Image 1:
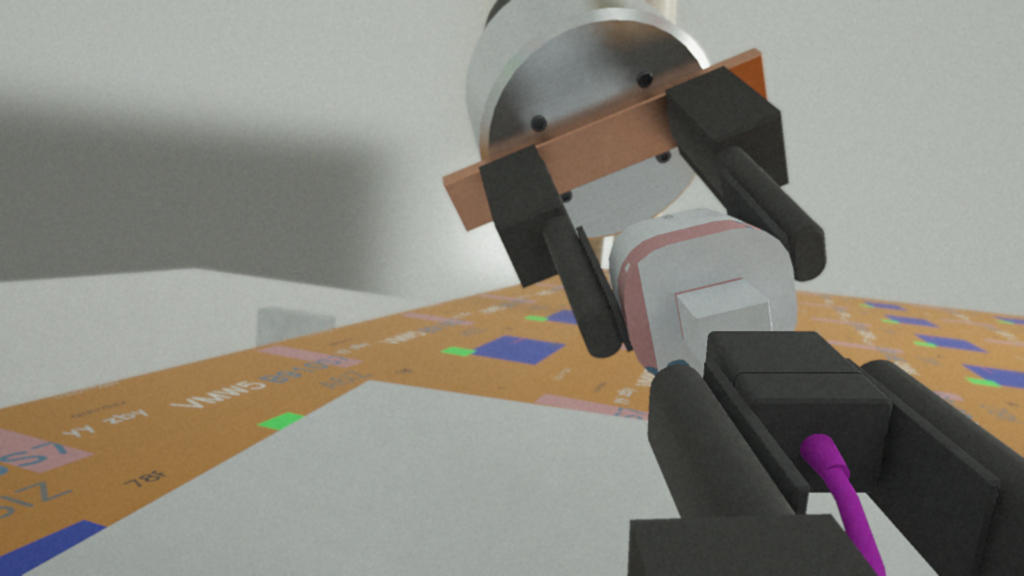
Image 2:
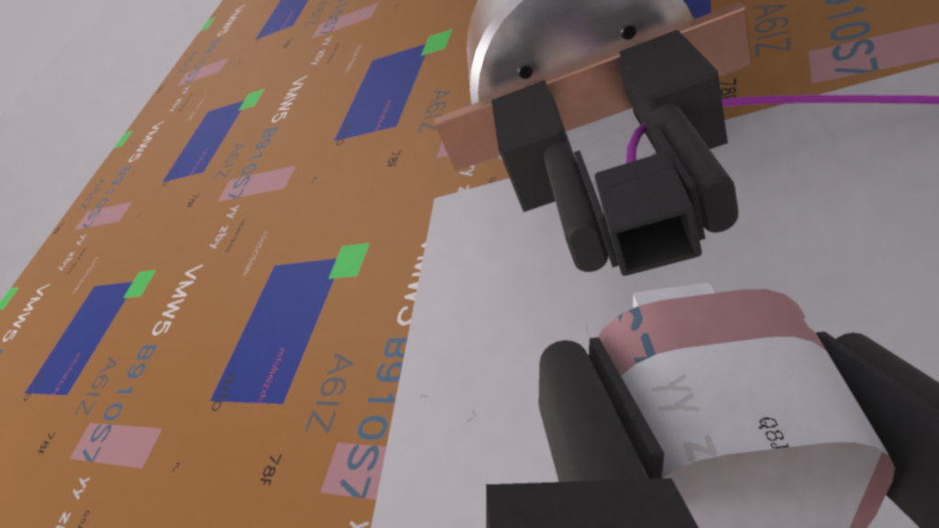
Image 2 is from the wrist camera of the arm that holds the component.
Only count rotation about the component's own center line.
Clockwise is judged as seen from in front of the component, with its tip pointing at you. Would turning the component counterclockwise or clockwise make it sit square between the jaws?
Counterclockwise
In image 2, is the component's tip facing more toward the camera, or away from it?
Away
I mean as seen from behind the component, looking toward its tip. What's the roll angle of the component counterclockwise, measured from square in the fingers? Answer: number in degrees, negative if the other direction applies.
8
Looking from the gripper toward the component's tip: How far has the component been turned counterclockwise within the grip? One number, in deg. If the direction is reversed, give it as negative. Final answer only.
8
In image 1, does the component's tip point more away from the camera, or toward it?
Toward
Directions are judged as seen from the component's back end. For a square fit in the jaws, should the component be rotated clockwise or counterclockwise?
Clockwise
